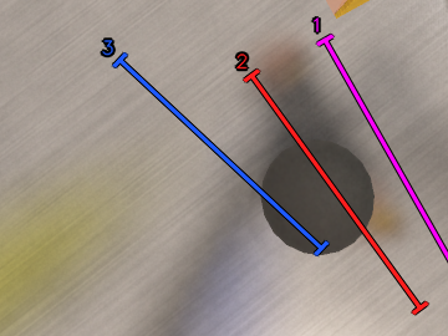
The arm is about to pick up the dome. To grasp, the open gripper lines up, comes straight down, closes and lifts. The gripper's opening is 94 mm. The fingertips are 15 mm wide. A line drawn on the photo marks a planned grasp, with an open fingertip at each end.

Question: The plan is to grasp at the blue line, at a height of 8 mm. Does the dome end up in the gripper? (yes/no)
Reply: no
